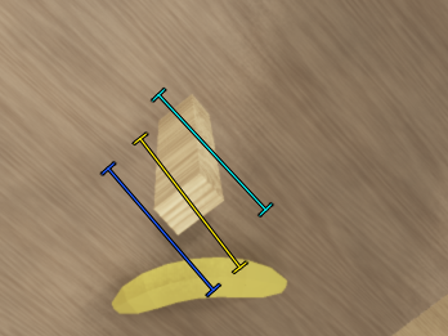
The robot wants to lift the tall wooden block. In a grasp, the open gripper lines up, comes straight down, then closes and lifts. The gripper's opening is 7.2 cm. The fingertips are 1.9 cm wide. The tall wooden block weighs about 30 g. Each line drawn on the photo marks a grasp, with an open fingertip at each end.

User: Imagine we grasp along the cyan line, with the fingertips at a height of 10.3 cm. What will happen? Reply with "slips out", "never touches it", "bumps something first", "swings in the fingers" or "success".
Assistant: success
